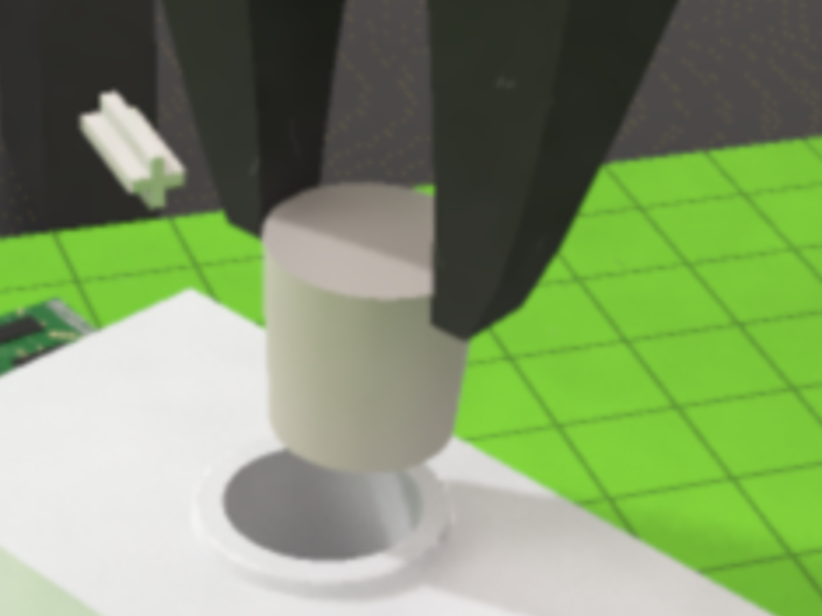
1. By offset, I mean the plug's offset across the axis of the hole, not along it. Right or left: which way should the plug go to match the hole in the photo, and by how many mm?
Left, 4.4 mm
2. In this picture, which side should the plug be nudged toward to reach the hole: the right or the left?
It should be nudged toward the left.
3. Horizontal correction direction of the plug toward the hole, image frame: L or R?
L
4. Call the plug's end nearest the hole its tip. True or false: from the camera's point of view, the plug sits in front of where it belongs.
False
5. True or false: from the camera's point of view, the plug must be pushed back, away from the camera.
False
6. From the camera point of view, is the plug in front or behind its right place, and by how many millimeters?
Behind, 2.5 mm
